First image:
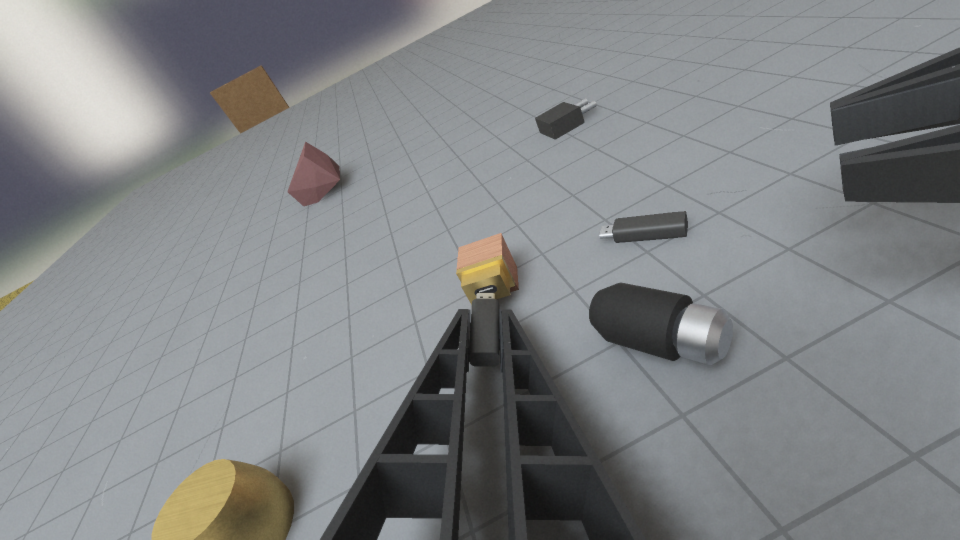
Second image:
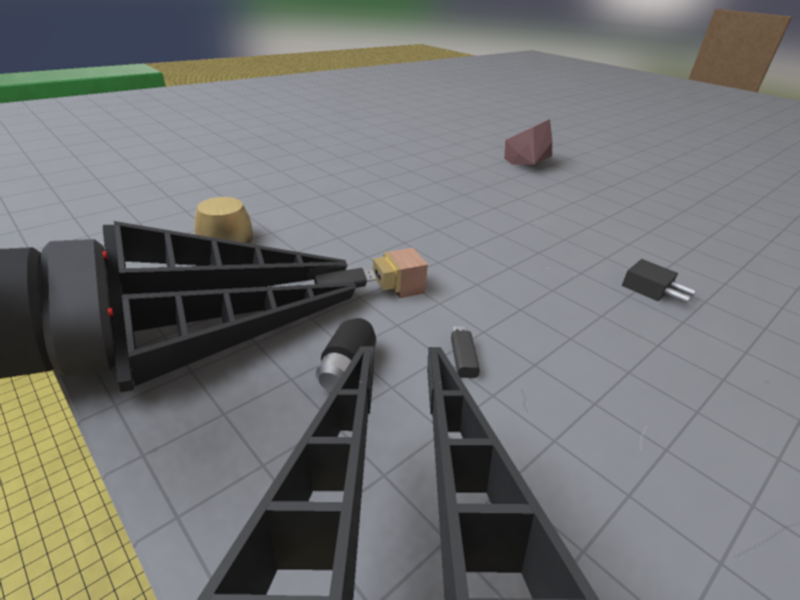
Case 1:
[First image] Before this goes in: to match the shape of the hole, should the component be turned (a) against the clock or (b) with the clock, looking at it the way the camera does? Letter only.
a
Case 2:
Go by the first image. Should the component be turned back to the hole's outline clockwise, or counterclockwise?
counterclockwise
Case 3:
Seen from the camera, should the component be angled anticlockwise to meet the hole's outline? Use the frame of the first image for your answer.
Yes
